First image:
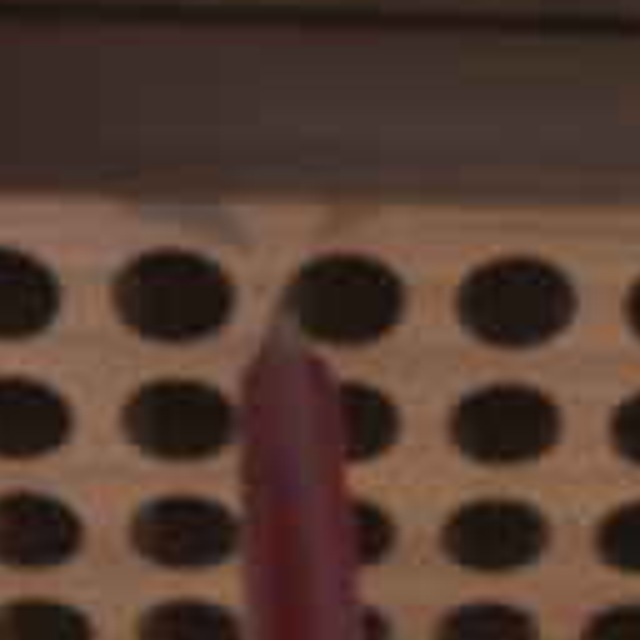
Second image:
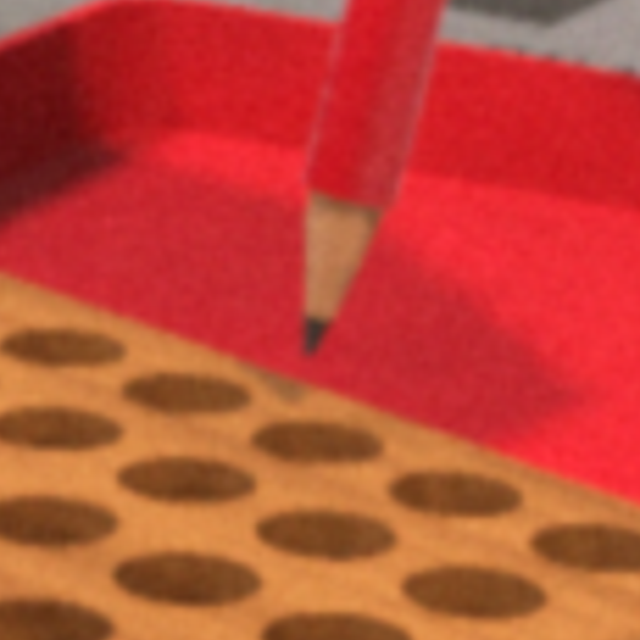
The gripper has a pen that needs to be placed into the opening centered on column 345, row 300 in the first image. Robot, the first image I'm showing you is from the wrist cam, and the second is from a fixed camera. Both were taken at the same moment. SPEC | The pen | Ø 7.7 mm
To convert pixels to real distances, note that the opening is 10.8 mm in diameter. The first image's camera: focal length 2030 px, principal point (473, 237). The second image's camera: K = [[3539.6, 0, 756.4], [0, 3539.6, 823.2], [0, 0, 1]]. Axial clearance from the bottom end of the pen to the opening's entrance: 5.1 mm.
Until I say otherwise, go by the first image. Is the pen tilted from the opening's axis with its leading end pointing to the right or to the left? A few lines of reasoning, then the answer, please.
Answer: Leading end at (281, 301)
30 mm back along its center line: (295, 518)
If it were straight, that would be at (265, 580)
The difference has a component of 28.6 px to the right
At about 14.39 px/mm, that's 28.6 / 14.39 = 2.0 mm
Its tail end leans asin(2.0 / 30) = 4° that way, so its leading end points to the left
So: Left

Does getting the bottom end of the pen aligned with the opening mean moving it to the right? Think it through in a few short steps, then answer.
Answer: Leading end at (281, 301), opening at (345, 300)
Gap along the axis ≈ 5.1 mm
Pushed straight in, it lands at (283, 261)
Its miss has a component of 63.4 px to the left
Scale that way ≈ 11.85 px/mm
Offset = 63.4 / 11.85 = 5.4 mm
So: Yes

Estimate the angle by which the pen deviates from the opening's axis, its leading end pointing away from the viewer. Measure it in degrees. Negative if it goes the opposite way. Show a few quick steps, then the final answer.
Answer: If it were straight, the pen would be seen about 41° from end-on
It's seen about 30° from end-on
Its tail end leans 41 - 30 = 11° toward the viewer, so its leading end points away from the viewer
So: +11

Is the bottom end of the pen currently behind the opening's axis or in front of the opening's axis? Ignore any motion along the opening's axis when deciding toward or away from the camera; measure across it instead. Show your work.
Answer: The first image: leading end at (281, 301), opening at (345, 300)
The second image: leading end at (308, 355), opening at (317, 442)
Let g be the gap along the axis, d the offset away from the first image's camera, and s the offset to the right in the first image
s ≈ -5.4 mm
In the first image it looks 0.2 mm out along the axis: 0.65 g + 0.76 d + 0.02 s = 0.2
In the second image it looks 7.0 mm out along the axis: 0.94 g - 0.24 d - 0.22 s = 7.0
Solving: g = 5.2 mm, d = -4.0 mm
So: In front
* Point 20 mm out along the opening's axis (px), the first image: (342, 468)
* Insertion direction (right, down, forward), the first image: [-0.04, -0.63, 0.77]
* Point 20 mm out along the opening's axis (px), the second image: (331, 199)
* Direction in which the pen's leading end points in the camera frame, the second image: [-0.27, 0.91, 0.30]
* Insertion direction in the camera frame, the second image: [-0.11, 0.90, 0.42]
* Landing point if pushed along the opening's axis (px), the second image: (305, 415)

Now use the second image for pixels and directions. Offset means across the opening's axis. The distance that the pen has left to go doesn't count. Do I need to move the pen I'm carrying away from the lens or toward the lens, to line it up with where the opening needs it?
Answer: I need to move it toward the lens.
